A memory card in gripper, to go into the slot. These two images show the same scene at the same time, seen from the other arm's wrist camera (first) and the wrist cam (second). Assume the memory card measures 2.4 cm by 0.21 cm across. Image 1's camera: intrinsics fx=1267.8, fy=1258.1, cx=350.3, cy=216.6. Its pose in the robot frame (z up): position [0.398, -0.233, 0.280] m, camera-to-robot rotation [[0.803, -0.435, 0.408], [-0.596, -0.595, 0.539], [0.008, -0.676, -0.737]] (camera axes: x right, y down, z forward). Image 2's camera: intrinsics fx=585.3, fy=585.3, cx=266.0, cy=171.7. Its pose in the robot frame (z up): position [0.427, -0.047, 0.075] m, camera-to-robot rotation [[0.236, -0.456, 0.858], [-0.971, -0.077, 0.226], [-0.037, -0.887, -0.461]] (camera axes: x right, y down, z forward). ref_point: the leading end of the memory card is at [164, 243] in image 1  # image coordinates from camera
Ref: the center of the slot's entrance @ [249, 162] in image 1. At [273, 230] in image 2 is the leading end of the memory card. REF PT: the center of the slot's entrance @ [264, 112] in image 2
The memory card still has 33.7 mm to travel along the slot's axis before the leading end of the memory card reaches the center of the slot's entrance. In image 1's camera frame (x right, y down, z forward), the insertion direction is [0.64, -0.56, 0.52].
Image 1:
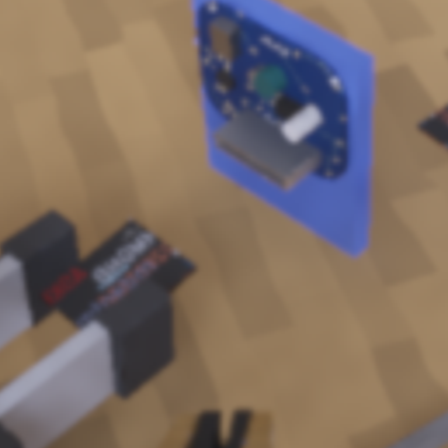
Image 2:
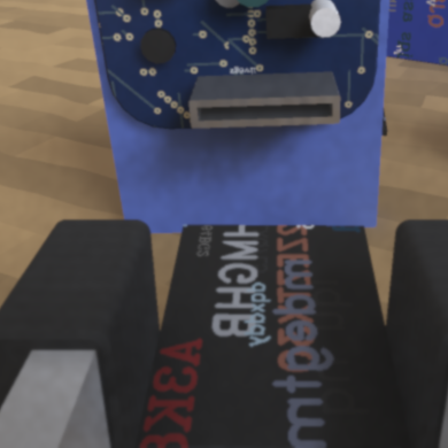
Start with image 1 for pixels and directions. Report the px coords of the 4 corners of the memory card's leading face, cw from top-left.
[132, 217], [197, 265], [197, 269], [133, 222]
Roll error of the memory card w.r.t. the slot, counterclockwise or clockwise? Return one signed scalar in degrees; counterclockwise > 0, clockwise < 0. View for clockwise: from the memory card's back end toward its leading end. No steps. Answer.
-2.1
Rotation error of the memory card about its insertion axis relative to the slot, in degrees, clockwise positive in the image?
+2.1
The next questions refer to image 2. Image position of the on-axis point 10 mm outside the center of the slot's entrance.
[264, 134]
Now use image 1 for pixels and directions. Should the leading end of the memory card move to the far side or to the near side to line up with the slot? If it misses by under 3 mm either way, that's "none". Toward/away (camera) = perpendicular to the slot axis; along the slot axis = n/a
none
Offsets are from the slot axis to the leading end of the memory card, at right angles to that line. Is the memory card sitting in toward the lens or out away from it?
out
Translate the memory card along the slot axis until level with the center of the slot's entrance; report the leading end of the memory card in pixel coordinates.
[253, 173]
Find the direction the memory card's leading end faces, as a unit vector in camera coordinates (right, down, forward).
[0.65, -0.61, 0.45]
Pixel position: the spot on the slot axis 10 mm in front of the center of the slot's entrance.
[223, 182]
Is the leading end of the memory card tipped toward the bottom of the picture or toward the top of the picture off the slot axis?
Up
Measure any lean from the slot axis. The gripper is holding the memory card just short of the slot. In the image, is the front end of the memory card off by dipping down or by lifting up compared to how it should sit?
up
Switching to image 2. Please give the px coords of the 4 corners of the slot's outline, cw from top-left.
[197, 107], [332, 103], [332, 116], [198, 121]
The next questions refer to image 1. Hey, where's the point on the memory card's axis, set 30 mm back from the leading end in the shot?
[78, 317]
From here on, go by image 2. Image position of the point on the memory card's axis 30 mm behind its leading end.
[272, 434]
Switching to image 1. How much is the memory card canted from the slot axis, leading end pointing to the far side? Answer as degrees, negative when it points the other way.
-4.2
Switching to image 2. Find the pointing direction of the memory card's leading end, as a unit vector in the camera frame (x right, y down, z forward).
[0.01, -0.53, 0.85]
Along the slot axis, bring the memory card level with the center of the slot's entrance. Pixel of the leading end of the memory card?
[272, 130]
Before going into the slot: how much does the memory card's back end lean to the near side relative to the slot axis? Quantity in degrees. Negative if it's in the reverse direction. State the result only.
-4.7
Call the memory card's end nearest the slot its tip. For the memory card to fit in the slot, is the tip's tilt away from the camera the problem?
No
